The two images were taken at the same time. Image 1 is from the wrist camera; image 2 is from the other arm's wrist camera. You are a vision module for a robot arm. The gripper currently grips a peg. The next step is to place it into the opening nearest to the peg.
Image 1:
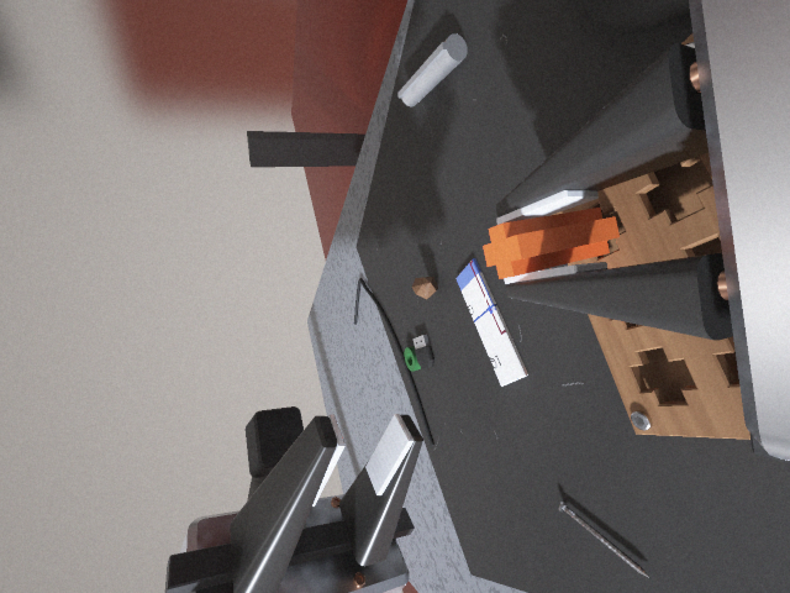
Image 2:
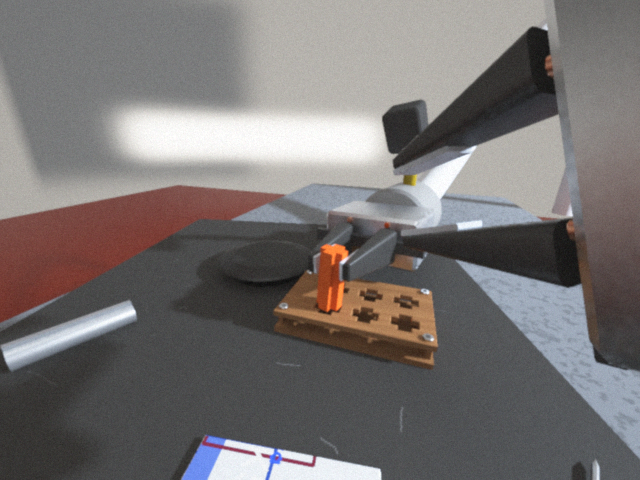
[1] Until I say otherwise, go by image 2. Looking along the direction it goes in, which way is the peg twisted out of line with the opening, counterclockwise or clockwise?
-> It's twisted 15° clockwise out of line.
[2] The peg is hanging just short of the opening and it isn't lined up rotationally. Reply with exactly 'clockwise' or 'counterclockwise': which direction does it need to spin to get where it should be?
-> counterclockwise
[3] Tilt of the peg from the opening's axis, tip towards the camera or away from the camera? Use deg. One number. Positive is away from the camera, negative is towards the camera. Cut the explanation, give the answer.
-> +2
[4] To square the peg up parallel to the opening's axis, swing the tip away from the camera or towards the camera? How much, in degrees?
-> towards, 2°
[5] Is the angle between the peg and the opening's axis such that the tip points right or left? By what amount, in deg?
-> left, 3°
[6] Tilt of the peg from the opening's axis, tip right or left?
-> left
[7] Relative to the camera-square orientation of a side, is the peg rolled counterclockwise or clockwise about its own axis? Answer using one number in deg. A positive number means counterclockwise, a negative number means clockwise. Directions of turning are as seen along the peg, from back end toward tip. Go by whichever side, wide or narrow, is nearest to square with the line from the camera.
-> -28
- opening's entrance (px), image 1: (597, 231)
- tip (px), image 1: (595, 232)
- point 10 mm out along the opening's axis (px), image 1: (578, 234)
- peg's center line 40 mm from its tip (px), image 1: (512, 249)
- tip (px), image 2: (328, 304)
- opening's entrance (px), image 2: (327, 306)
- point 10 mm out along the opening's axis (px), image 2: (328, 294)
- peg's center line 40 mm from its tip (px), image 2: (333, 255)
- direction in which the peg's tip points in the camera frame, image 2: [-0.07, 0.92, 0.38]
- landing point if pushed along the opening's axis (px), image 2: (328, 306)
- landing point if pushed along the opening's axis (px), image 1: (599, 232)
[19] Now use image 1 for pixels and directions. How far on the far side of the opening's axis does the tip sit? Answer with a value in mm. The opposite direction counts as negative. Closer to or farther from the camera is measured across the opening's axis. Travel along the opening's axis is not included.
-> -0.7
